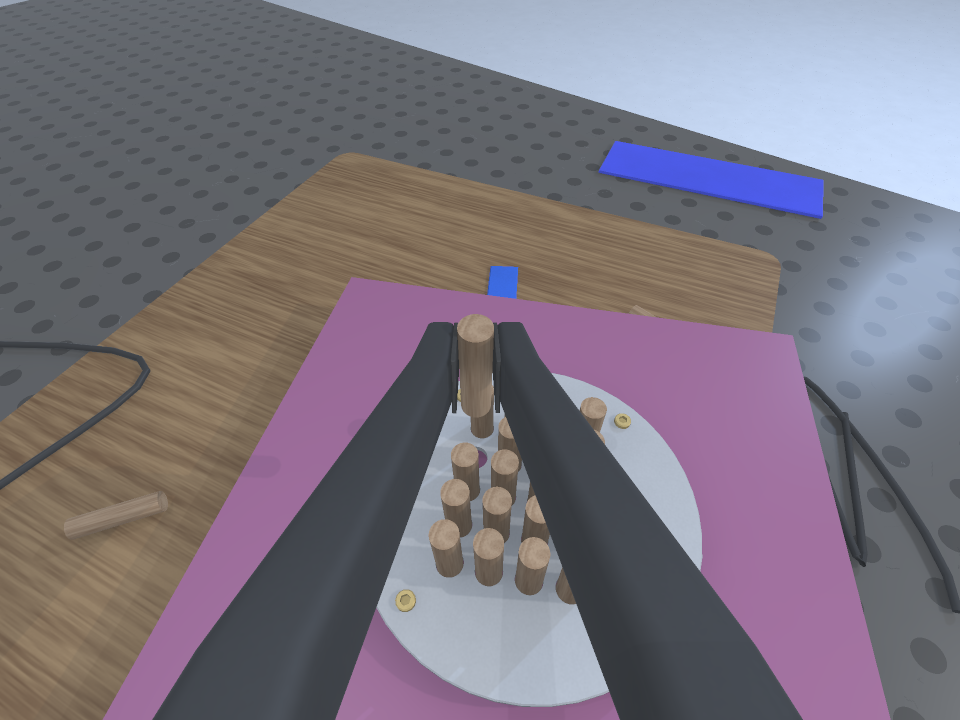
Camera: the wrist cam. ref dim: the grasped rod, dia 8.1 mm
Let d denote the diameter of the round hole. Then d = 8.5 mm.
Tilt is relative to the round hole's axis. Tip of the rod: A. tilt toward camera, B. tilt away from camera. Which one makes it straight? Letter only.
A

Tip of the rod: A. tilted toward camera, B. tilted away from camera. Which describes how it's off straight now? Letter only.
B

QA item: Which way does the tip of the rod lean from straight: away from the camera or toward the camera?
The tip leans 3° away from the camera.

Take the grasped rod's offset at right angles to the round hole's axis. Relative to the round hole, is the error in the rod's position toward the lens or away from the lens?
Toward the lens

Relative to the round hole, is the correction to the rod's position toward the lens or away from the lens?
Away from the lens

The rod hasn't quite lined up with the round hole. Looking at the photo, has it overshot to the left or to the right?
It has overshot to the right.

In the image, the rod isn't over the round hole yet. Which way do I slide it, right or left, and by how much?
Left, 1.0 mm

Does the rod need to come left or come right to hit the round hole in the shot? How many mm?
Left, 1.0 mm
